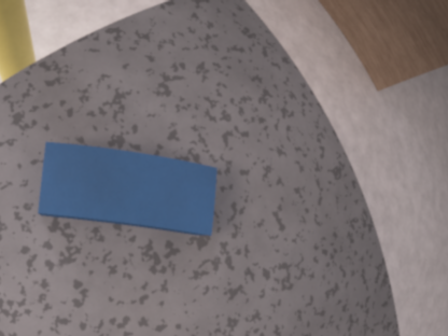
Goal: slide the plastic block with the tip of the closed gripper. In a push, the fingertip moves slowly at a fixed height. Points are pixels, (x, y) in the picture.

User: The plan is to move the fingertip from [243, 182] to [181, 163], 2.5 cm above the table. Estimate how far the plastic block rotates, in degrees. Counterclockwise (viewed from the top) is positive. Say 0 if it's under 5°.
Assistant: 9
